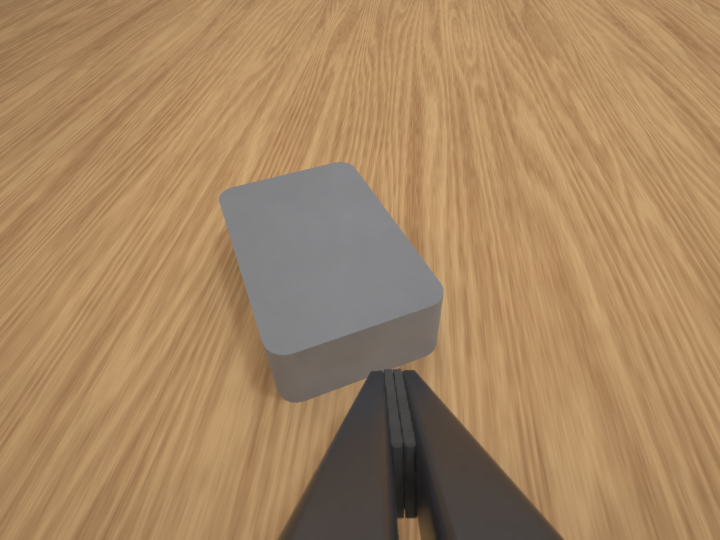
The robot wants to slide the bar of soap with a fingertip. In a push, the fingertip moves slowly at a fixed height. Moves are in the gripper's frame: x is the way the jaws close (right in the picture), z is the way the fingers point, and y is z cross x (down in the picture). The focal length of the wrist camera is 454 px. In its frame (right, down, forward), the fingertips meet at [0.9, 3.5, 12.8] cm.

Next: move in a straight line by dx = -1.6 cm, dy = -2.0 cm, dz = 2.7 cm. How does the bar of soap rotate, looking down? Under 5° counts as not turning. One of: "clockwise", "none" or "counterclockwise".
none
